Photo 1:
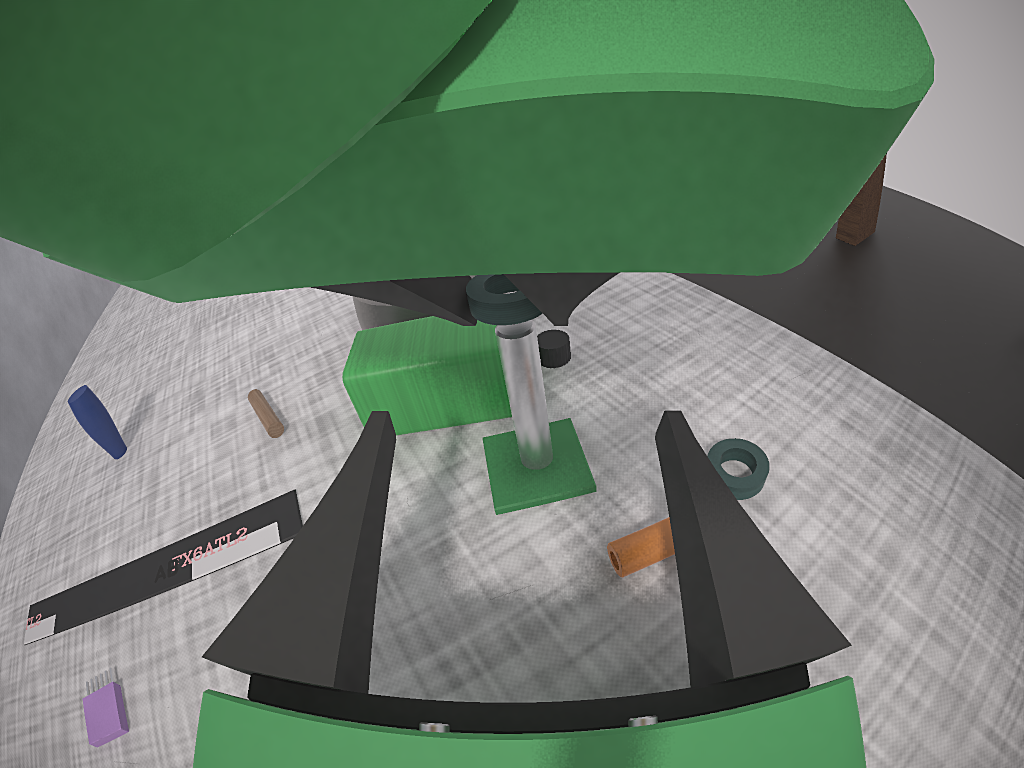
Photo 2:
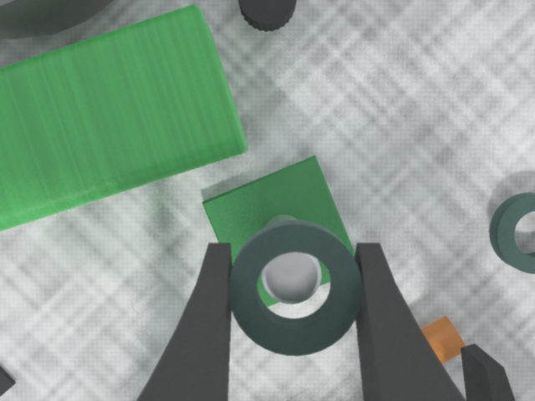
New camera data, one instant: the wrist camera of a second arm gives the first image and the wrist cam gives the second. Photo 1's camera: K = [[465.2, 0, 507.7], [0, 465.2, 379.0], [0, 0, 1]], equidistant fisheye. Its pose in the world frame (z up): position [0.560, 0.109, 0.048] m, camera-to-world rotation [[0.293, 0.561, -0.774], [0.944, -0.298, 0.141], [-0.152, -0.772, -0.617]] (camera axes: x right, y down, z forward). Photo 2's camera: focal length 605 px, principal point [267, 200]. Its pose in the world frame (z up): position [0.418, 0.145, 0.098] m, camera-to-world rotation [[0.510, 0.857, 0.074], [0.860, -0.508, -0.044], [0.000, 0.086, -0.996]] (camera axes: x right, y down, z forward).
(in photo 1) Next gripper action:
It's lined up and straight, so push it straight on.
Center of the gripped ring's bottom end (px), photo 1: [511, 303]
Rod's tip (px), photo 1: [514, 325]
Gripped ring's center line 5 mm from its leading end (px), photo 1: [508, 288]
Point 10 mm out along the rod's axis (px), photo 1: [509, 296]
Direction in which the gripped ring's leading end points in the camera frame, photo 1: [0.15, 0.77, 0.62]
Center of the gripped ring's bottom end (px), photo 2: [293, 282]
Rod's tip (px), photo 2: [291, 275]
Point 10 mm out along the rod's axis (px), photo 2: [293, 287]
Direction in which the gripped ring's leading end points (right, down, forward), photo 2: [0.00, -0.09, 1.00]
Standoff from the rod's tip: 7.5 mm
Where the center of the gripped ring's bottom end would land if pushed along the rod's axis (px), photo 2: [292, 274]
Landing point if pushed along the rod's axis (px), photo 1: [515, 324]
